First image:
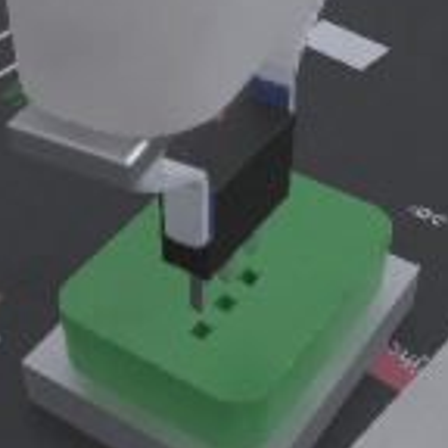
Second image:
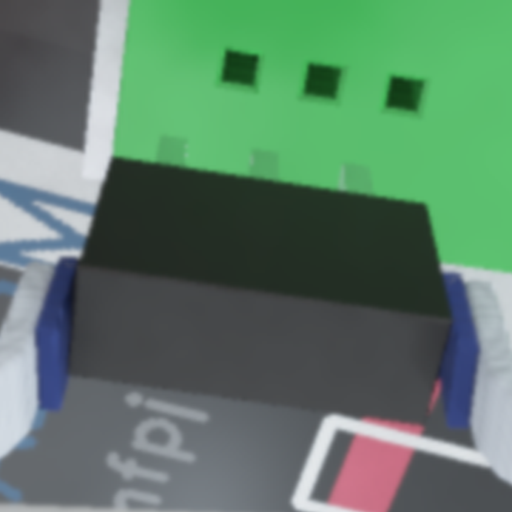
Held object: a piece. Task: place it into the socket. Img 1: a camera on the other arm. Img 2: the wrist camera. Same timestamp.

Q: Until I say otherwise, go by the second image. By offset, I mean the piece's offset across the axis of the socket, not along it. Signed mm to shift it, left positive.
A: -8 mm
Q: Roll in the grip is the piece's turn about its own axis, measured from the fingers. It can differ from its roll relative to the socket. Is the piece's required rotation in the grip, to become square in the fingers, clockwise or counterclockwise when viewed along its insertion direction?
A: Counterclockwise
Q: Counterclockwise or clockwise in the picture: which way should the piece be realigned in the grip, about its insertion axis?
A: counterclockwise
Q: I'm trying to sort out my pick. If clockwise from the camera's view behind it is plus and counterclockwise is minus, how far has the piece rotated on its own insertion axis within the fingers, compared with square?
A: 7.0°
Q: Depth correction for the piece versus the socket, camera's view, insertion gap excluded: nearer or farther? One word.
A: nearer
